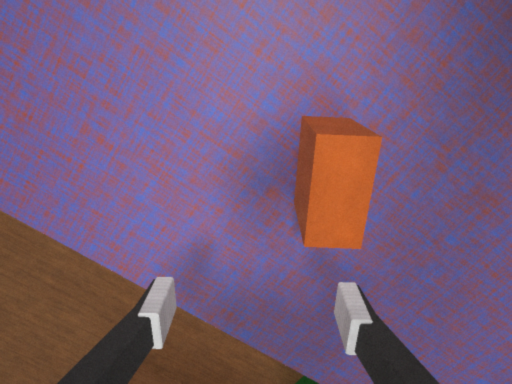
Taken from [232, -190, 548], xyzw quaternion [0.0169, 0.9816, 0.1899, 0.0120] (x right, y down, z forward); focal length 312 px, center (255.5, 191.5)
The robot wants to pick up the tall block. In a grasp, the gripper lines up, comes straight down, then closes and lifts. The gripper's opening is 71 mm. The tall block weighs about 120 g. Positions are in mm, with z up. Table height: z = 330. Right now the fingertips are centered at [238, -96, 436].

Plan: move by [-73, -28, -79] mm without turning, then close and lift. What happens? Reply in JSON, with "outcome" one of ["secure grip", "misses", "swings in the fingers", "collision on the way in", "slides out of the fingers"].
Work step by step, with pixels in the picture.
Open fingertips: [315, 172] and [427, 175]
Their height above the table: 27 mm
Way in: a finger hits the tall block at [310, 205].
Answer: {"outcome": "collision on the way in"}

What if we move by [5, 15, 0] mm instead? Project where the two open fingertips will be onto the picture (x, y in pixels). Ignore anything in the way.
[168, 319] and [322, 323]

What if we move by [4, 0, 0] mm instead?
[166, 293] and [326, 298]
